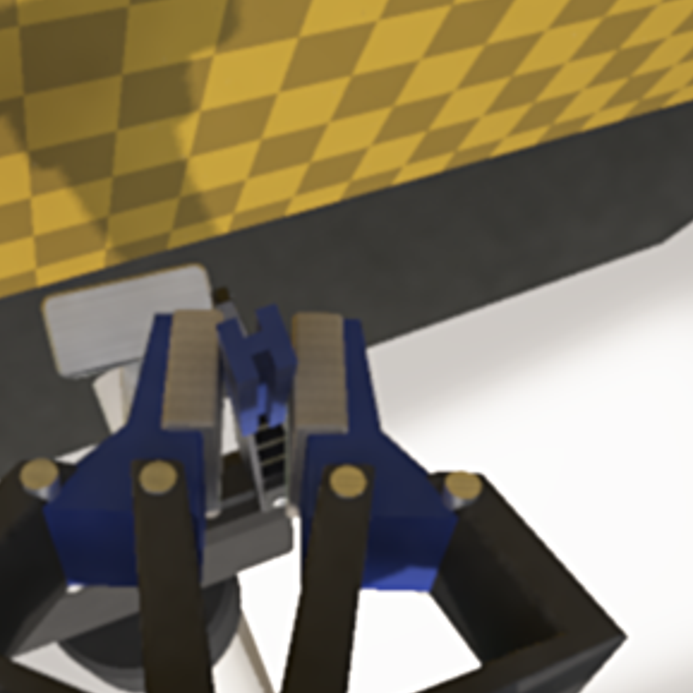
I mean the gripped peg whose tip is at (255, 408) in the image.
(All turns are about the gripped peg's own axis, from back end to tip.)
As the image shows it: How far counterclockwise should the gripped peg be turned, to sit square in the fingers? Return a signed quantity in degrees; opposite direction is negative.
-22
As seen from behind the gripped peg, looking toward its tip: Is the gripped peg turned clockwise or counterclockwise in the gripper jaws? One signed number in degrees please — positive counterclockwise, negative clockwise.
22
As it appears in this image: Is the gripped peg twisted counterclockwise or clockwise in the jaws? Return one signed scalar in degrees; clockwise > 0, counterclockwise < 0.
-22
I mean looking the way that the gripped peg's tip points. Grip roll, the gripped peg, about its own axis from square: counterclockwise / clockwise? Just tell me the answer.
Counterclockwise
